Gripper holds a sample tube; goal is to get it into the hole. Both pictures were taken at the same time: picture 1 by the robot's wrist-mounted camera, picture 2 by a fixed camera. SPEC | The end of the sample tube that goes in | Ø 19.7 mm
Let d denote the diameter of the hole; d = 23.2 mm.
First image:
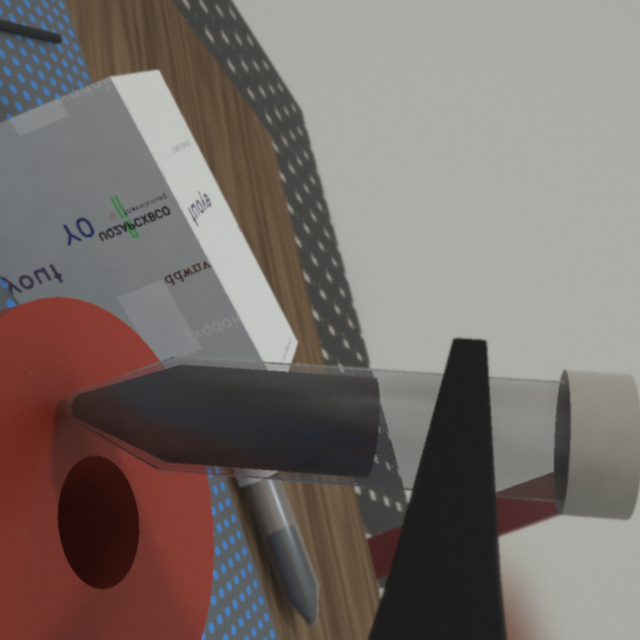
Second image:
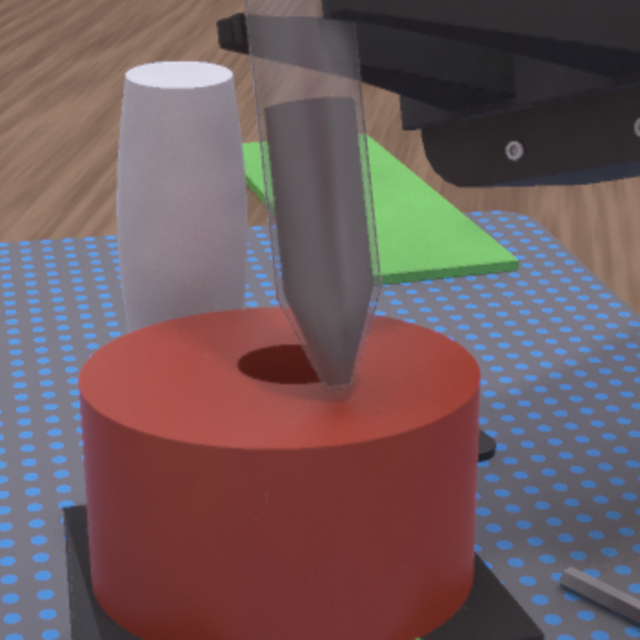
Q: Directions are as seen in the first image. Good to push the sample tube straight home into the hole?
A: Not yet. Swing the sample tube's tail end 19° up in the image and 2° toward the camera, pivoting on its tip. Shift the sample tube 21 mm down in the image and 4 mm away from the camera. Then guide it straight in.
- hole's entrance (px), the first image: (102, 520)
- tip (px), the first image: (74, 405)
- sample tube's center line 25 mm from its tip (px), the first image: (213, 415)
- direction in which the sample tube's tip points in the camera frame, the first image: [-1.00, -0.06, 0.07]
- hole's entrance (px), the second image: (295, 363)
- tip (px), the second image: (339, 388)
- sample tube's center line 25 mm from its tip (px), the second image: (325, 254)
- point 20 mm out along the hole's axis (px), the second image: (294, 266)
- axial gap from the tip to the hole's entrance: 2 mm
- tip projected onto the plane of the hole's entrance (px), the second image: (339, 399)
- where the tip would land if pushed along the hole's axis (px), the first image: (63, 408)

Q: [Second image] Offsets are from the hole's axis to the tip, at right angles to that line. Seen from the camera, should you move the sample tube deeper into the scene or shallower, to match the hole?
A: Deeper

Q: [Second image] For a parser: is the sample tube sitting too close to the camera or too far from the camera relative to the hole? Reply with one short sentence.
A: It is too close to the camera.
